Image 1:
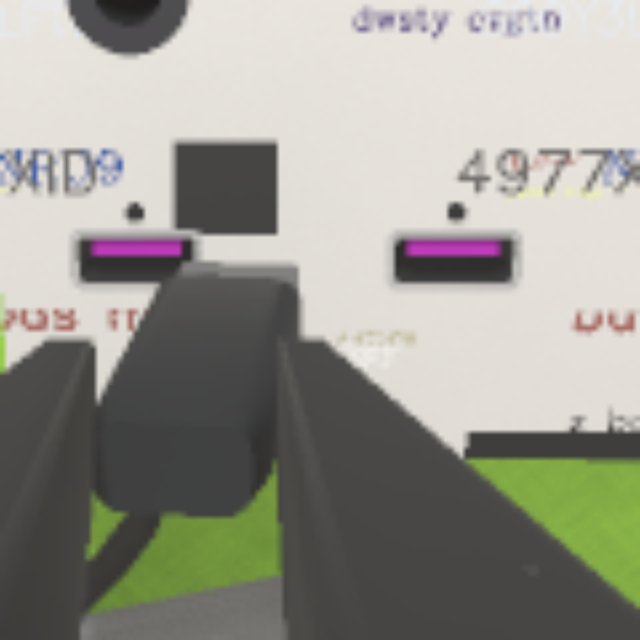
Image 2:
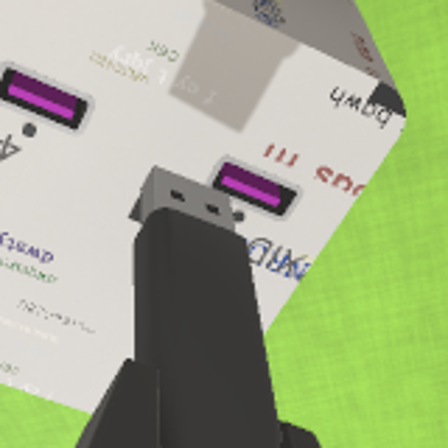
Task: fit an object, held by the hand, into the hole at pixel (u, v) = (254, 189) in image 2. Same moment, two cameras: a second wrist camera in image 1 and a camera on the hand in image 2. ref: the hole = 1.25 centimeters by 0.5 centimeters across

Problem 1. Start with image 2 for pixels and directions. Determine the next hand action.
Tilt the object's back end 3° left and 4° toward the camera, pivoting on its tip. Move the object 10.0 mm right and 5.7 mm away from the camera. Then push it straight in.

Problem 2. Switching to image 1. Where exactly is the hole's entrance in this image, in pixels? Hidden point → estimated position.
[136, 259]

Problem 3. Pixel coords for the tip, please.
[240, 283]

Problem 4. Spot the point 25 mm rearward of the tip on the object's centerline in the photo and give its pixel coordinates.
[211, 362]

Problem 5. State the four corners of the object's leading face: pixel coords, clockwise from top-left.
[182, 260], [299, 264], [298, 307], [182, 302]

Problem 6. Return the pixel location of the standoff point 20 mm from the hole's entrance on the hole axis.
[118, 321]

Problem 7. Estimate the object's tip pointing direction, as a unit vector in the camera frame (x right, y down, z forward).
[0.12, -0.36, 0.93]

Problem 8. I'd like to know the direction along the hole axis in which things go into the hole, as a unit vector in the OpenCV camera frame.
[0.05, -0.39, 0.92]

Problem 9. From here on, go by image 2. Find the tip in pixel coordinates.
[185, 191]

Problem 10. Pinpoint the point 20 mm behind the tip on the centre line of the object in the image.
[194, 282]

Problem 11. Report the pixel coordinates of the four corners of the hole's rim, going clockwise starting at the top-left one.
[225, 160], [298, 192], [282, 217], [209, 186]

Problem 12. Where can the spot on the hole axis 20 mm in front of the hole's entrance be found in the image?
[264, 265]

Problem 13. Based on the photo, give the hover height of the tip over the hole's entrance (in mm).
8.8 mm

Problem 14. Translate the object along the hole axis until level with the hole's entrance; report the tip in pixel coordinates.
[185, 161]

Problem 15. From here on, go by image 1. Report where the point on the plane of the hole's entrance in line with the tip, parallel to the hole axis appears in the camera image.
[243, 258]

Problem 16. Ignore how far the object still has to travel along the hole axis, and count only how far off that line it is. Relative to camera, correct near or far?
Far

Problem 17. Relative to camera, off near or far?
Near
